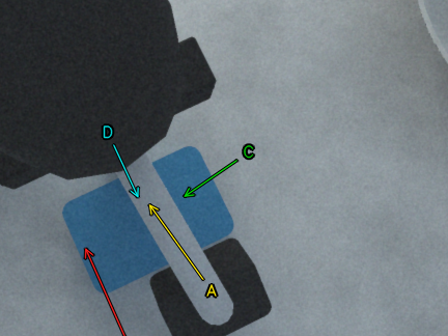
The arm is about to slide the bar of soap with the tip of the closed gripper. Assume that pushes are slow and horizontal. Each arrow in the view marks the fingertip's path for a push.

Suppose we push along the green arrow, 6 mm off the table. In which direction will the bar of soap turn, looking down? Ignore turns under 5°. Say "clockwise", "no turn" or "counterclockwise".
no turn
